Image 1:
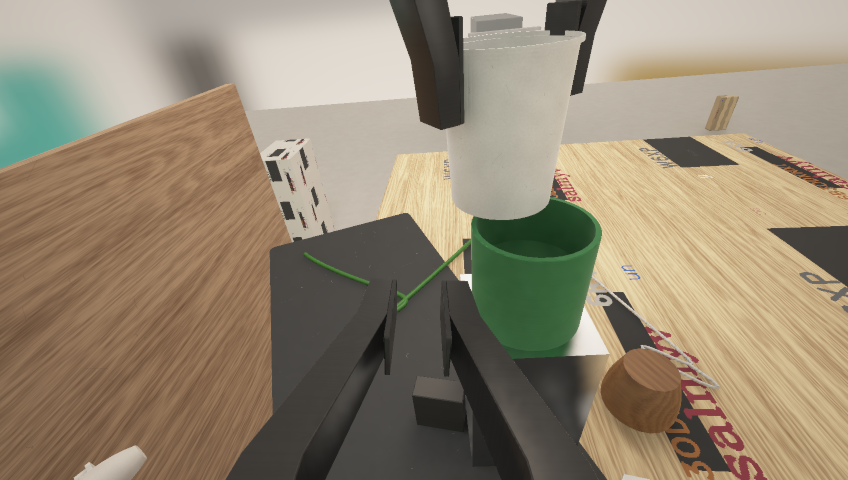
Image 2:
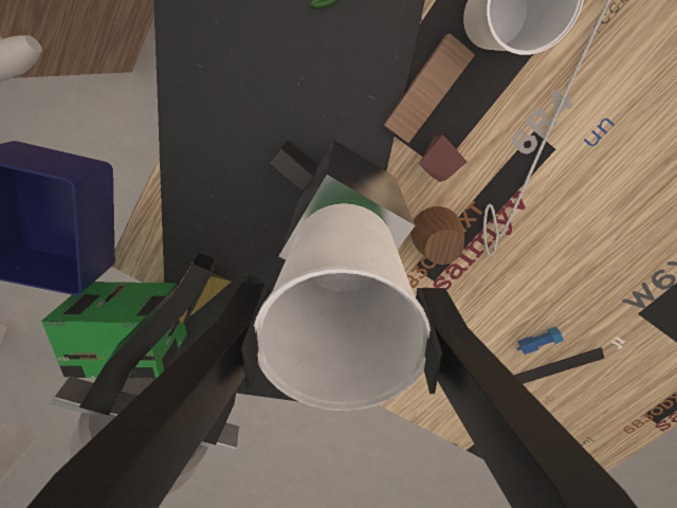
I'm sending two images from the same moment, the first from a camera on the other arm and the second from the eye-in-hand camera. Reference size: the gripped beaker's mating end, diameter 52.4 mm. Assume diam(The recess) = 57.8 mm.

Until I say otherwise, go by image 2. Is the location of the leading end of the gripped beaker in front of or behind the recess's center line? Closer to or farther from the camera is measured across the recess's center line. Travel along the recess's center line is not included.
in front
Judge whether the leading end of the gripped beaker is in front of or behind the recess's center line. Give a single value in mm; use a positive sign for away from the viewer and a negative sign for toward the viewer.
-25.9
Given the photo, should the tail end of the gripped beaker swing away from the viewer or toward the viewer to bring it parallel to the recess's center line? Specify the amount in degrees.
0.0 degrees
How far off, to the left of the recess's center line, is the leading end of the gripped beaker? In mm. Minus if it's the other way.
0.7
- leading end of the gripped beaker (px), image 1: (499, 195)
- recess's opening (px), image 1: (533, 223)
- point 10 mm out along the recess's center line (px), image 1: (535, 206)
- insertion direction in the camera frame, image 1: [0.09, 0.82, 0.56]
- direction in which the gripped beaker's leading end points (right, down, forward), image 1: [0.09, 0.82, 0.56]
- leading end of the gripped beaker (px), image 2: (344, 250)
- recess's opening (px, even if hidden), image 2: (344, 286)
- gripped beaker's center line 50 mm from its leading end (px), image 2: (342, 305)
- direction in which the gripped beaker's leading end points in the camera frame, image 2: [0.02, -0.43, 0.90]
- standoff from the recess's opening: 5.8 mm
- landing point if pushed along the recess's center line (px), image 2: (344, 245)
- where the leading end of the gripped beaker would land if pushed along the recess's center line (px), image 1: (499, 204)
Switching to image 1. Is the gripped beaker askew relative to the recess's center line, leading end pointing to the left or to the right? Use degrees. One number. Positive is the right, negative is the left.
0.0
